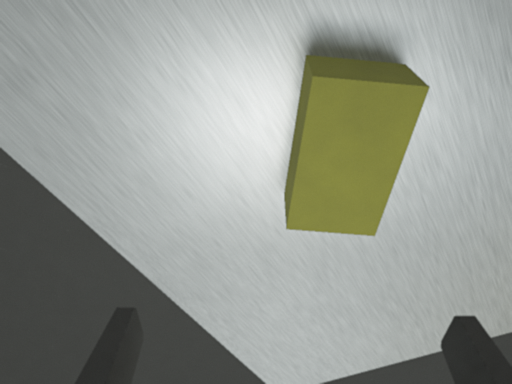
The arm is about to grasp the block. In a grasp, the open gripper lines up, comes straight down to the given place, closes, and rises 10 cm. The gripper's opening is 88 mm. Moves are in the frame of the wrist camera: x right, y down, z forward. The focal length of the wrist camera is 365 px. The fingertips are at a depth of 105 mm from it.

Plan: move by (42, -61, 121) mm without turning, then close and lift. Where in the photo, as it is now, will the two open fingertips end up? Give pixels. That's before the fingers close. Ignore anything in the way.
(269, 153) and (411, 156)

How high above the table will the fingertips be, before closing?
32 mm

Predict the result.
It's held firmly, and lifts cleanly.

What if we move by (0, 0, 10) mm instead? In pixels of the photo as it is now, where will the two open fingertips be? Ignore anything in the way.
(150, 309) and (429, 316)

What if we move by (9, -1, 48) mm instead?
(198, 278) and (409, 282)

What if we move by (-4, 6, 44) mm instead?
(164, 298) and (380, 303)
